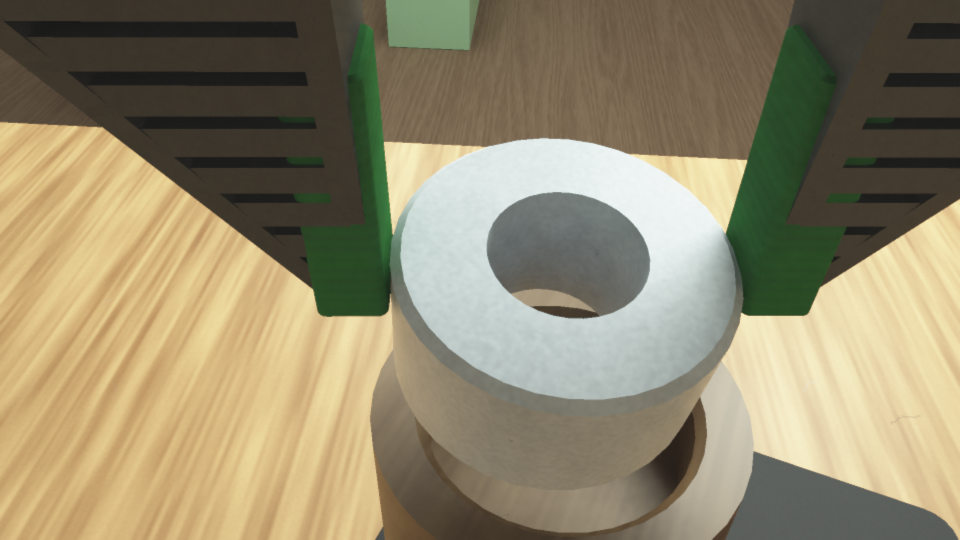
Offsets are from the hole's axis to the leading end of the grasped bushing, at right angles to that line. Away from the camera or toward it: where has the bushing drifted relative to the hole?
Toward it
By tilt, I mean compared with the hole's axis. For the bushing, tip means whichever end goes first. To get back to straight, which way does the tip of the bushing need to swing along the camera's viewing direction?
Toward the camera
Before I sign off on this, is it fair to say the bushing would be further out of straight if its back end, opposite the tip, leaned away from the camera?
No
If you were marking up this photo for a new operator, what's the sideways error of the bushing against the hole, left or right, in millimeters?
Left, 2.8 mm
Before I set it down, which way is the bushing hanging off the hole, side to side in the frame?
Left
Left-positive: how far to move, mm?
-2.8 mm
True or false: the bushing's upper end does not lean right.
false
